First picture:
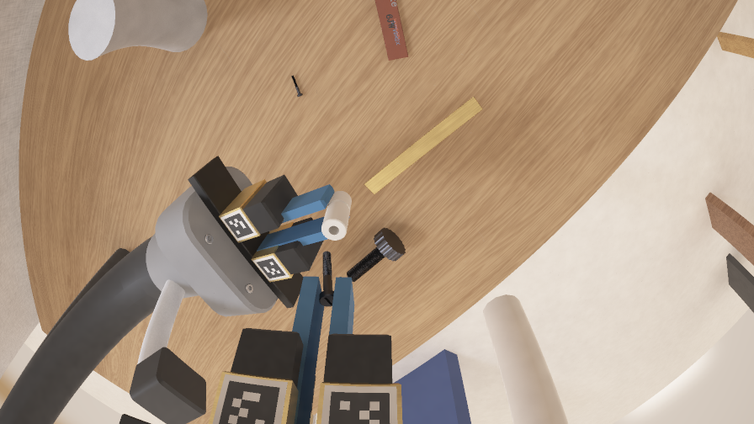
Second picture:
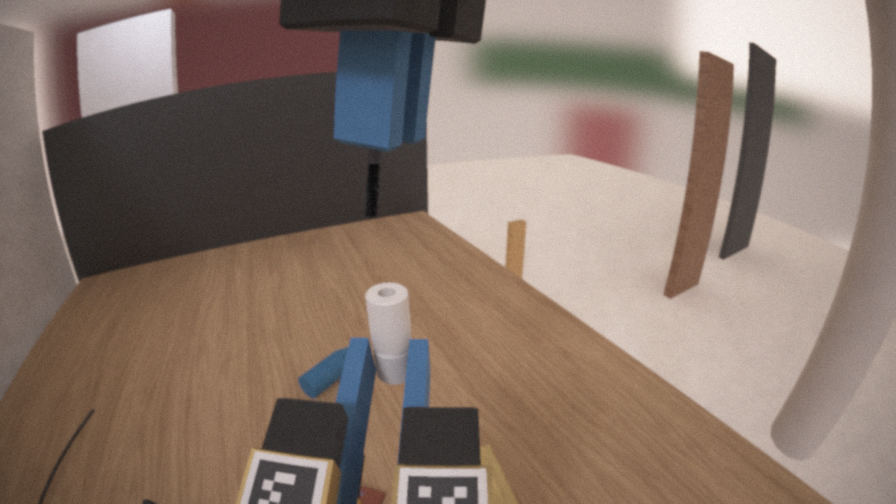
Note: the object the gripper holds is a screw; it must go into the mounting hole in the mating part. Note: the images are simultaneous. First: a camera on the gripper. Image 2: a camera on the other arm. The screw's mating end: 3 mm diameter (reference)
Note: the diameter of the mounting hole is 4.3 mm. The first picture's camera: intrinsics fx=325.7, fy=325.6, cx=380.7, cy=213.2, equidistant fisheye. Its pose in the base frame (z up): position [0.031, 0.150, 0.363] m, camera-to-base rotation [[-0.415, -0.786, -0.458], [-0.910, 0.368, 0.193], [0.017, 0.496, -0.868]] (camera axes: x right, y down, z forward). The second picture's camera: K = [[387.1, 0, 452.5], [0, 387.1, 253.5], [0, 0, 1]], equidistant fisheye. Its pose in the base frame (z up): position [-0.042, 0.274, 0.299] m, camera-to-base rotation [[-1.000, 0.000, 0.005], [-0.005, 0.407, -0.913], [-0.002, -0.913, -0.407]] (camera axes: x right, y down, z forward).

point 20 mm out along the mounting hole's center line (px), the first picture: [327, 261]

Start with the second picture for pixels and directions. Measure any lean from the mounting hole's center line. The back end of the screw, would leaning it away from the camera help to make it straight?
No

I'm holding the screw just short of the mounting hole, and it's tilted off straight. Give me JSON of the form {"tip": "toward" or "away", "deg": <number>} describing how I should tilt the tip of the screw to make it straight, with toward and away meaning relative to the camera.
{"tip": "away", "deg": 5}

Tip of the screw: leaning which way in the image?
Left

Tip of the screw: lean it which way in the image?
Right
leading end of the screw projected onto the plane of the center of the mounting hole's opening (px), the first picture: [333, 225]
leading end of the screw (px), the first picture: [326, 254]
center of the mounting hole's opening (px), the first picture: [333, 230]

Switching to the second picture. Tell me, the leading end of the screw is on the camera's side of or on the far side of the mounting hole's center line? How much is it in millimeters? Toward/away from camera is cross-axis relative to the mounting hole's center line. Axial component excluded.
far side, 1.5 mm
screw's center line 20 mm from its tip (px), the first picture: [328, 296]
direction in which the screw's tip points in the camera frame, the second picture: [-0.11, 0.94, 0.32]
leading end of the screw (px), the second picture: [371, 216]
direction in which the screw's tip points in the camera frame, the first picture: [-0.15, -0.54, 0.83]
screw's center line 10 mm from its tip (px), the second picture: [373, 171]
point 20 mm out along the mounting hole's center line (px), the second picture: [380, 213]
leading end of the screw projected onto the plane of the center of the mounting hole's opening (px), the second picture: [378, 290]
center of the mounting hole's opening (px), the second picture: [386, 292]
